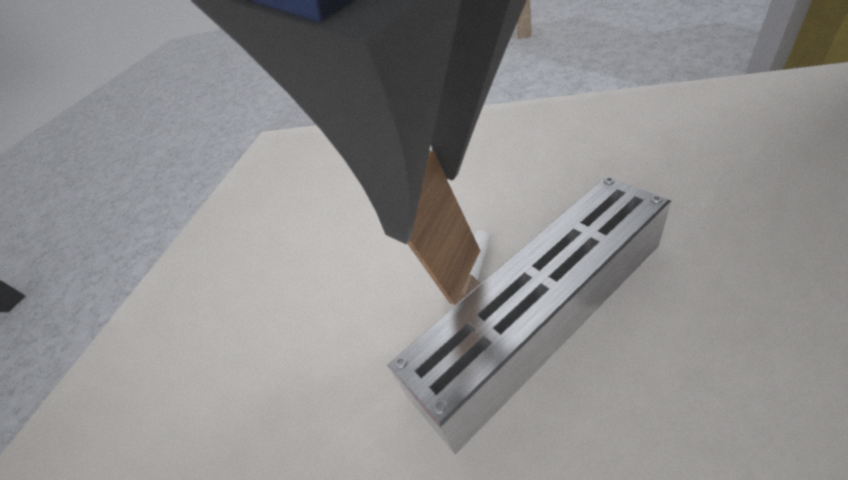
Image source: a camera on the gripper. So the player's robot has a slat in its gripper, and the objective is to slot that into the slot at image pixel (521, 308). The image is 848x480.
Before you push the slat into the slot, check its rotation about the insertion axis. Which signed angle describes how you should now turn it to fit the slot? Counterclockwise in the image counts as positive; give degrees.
-20°
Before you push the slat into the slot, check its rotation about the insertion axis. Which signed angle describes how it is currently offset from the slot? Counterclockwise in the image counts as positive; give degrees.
+20°
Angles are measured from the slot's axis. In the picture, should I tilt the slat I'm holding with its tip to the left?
Yes
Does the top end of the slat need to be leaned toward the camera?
No
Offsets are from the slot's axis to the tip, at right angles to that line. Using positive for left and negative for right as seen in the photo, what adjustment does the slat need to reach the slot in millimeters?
-24.1 mm
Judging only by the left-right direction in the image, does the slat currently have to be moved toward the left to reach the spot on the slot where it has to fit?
No
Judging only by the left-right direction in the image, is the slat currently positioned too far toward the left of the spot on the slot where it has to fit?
Yes
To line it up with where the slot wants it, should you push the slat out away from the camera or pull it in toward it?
Pull in
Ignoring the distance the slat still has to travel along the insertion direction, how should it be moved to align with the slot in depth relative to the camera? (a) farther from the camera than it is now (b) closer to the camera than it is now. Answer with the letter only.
b
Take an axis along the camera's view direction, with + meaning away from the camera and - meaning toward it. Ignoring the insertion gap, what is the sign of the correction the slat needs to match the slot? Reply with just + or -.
-
